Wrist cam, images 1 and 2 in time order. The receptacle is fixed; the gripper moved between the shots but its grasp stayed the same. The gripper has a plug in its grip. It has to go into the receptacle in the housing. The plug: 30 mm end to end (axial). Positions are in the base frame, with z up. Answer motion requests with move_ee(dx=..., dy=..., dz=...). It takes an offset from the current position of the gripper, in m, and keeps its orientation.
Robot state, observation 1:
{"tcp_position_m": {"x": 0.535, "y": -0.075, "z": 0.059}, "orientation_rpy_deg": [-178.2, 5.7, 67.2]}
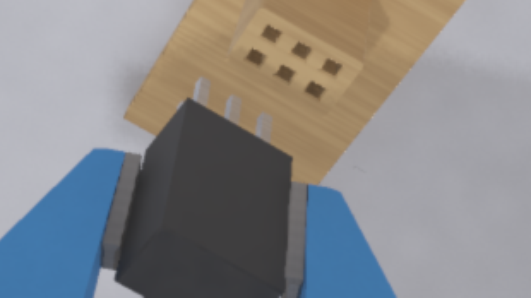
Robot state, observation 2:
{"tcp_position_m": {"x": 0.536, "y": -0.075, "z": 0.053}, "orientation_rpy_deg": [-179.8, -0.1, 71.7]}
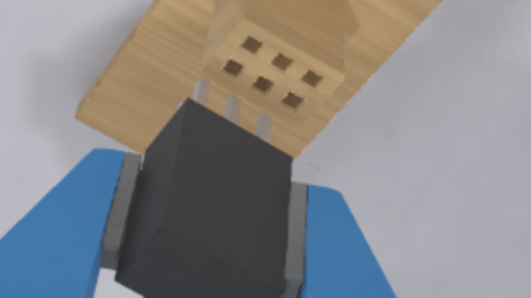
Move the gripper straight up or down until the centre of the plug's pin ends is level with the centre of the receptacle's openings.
move_ee(dx=0.000, dy=0.000, dz=-0.006)

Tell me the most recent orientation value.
[-179.8, -0.1, 71.7]

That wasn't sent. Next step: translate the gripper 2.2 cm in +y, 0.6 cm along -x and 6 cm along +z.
move_ee(dx=-0.006, dy=0.022, dz=0.060)

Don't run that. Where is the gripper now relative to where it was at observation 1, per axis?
{"x": 0.001, "y": 0.000, "z": -0.006}
